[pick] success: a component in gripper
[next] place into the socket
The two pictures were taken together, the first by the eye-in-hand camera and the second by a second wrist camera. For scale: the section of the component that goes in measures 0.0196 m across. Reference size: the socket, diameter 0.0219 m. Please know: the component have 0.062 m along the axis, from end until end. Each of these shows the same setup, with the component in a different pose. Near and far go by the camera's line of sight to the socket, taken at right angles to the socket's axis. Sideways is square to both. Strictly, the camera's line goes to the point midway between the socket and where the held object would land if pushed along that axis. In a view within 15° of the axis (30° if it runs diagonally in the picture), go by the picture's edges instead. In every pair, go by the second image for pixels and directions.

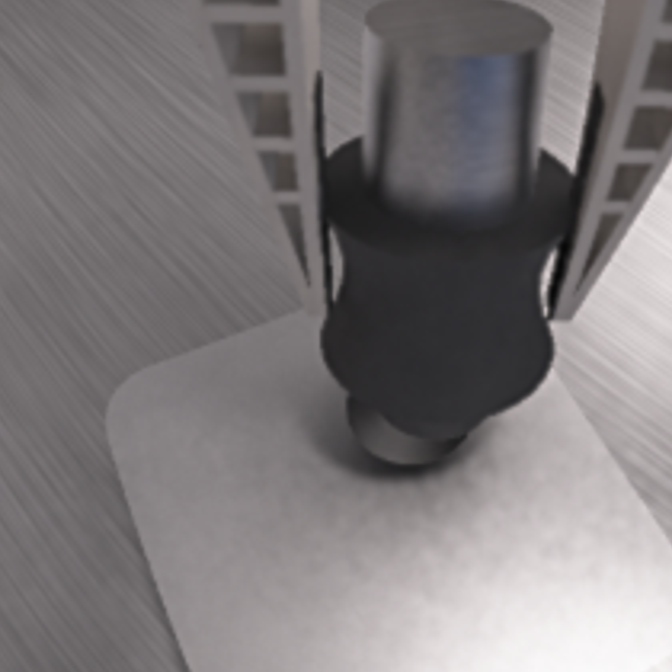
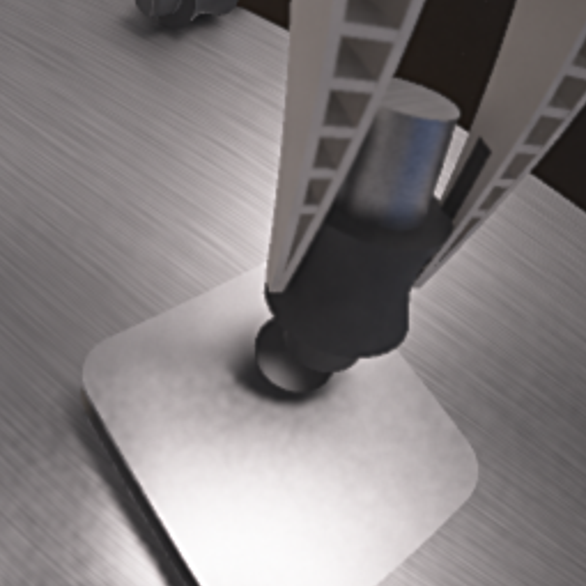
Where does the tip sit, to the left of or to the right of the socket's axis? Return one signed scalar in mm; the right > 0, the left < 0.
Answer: +3.9
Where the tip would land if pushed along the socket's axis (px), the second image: (311, 358)

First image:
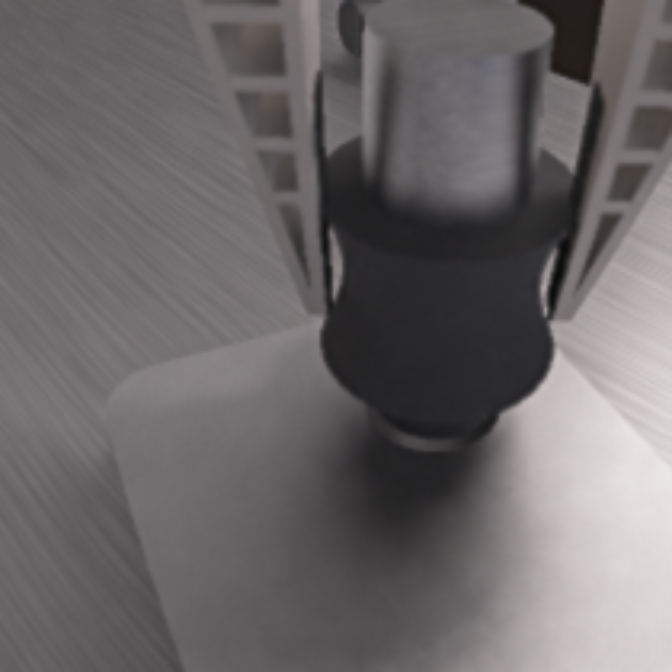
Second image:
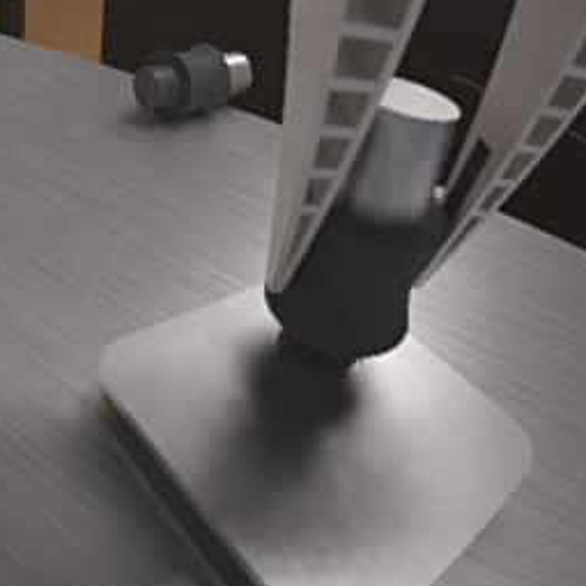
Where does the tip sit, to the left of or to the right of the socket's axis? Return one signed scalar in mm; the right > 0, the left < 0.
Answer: 0.0
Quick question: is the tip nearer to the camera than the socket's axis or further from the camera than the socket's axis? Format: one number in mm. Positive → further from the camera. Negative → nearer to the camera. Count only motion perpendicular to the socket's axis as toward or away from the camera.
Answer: 0.0
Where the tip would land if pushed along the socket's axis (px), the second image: (320, 346)

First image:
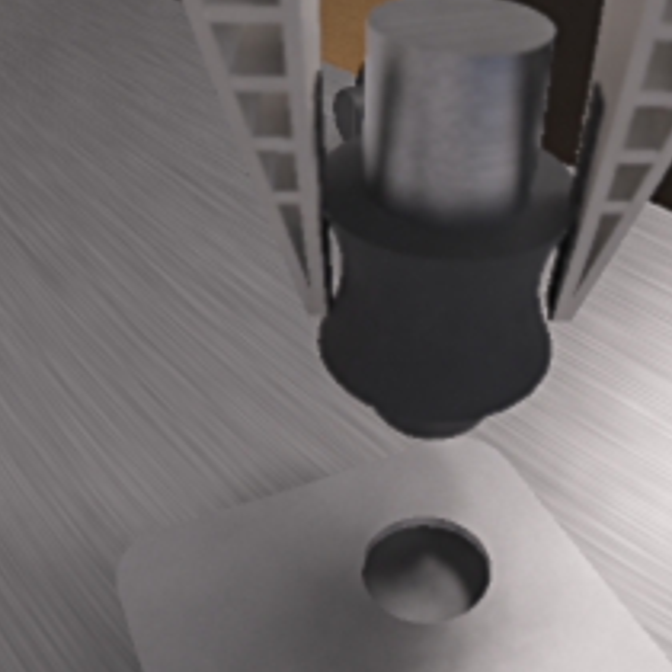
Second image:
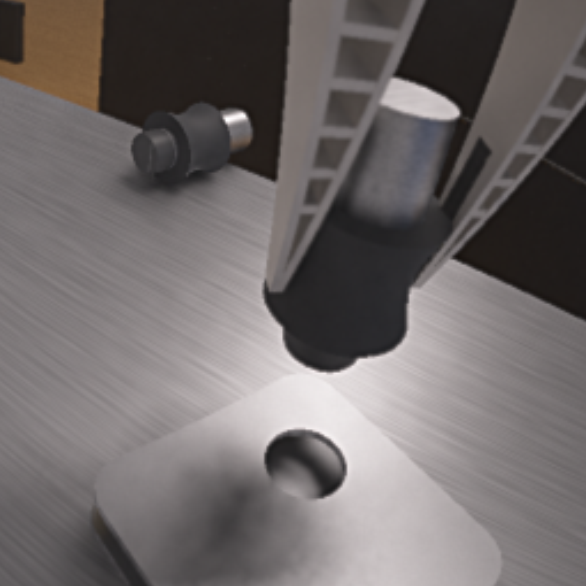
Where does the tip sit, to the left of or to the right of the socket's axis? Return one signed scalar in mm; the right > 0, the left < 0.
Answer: -9.5
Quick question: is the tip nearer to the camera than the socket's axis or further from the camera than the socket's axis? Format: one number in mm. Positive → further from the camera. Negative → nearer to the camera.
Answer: +12.1
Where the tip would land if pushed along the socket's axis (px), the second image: (289, 415)

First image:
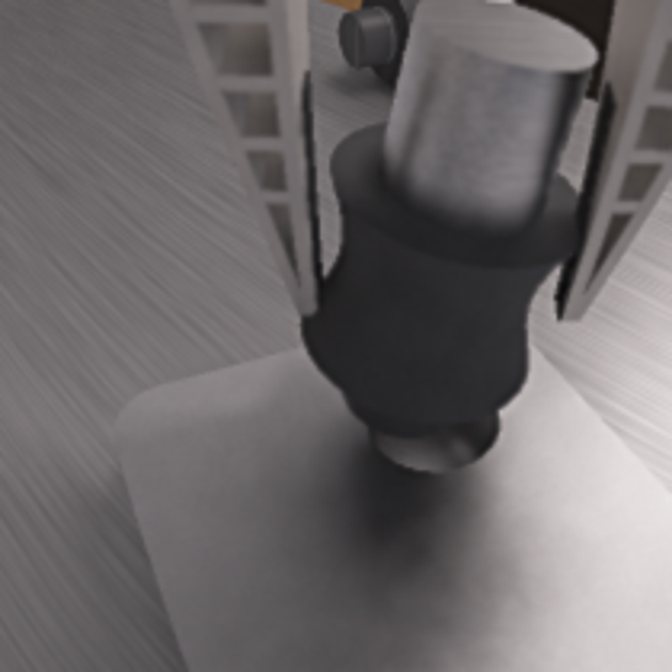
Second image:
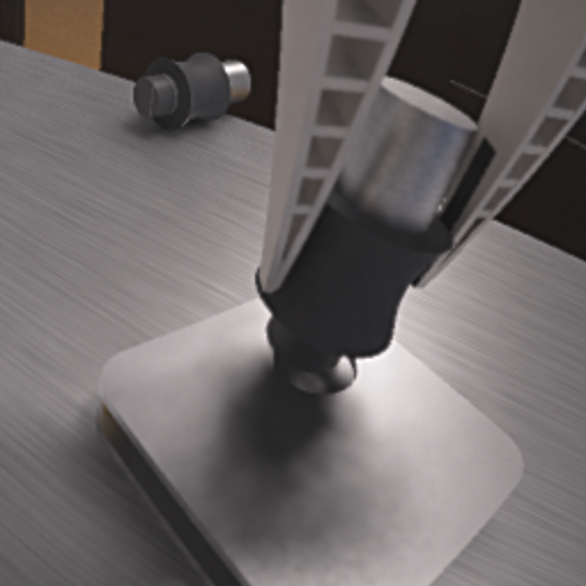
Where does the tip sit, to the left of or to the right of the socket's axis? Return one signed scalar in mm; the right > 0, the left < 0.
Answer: -4.7
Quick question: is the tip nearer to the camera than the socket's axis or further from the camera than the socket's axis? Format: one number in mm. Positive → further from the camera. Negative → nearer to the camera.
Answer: -3.2
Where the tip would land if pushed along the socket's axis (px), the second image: (294, 362)
